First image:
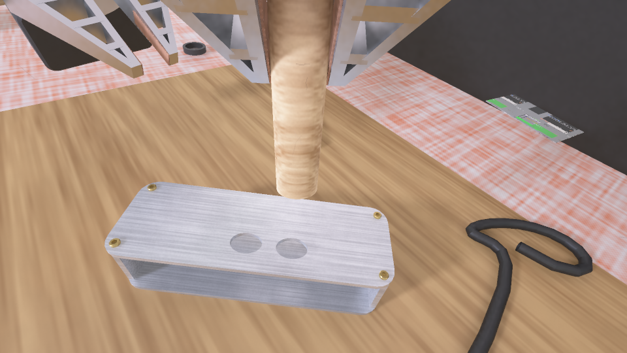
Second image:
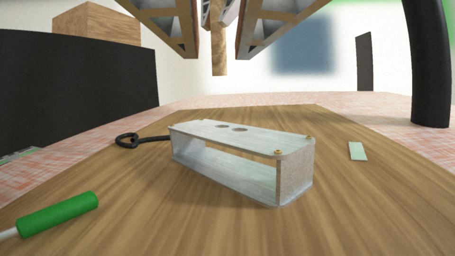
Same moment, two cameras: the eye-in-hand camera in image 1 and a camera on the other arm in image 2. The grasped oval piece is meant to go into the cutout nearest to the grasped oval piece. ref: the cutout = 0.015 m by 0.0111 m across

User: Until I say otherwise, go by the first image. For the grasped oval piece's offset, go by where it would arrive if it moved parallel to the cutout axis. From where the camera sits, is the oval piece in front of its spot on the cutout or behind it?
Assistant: in front
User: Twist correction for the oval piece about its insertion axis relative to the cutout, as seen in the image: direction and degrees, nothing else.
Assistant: clockwise 6°
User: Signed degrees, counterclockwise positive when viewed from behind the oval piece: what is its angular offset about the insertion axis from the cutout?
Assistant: +6
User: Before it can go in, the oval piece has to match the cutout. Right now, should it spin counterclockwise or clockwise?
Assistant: clockwise
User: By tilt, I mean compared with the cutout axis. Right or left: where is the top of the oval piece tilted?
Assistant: left
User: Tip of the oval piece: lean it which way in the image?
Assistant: Left
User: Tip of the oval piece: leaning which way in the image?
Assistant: Right
